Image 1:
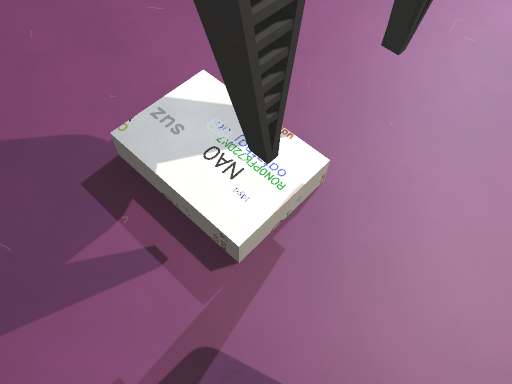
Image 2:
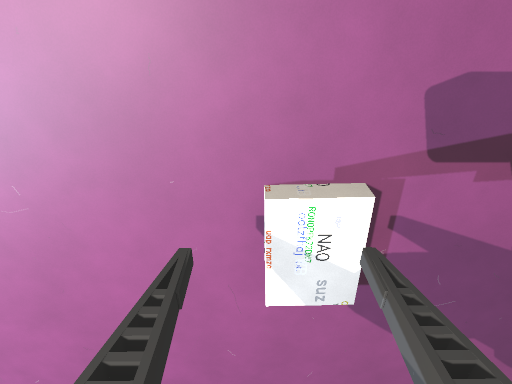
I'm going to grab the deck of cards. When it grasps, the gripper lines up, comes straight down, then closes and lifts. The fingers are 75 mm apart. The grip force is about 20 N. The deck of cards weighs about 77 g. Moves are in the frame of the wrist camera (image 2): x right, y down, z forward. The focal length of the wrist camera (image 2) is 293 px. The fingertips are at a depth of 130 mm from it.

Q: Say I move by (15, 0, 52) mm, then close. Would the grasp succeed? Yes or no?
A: No

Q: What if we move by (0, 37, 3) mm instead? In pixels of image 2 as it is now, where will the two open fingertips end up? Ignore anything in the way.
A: (194, 336) and (358, 335)

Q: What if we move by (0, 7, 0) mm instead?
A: (192, 271) and (361, 270)

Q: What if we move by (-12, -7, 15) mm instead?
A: (174, 236) and (326, 235)

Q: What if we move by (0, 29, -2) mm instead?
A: (191, 322) and (362, 321)

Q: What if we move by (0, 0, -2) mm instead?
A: (191, 256) and (362, 256)

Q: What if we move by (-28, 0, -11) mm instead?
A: (117, 261) and (301, 261)
